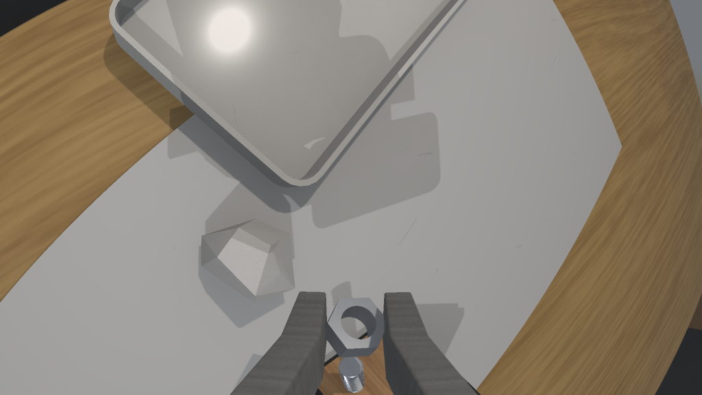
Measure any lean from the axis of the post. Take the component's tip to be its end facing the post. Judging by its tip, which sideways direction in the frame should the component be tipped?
Right
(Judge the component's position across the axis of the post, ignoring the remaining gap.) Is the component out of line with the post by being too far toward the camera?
Yes
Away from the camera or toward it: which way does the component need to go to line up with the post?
away
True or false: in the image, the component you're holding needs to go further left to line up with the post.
True
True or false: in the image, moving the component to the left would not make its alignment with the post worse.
True
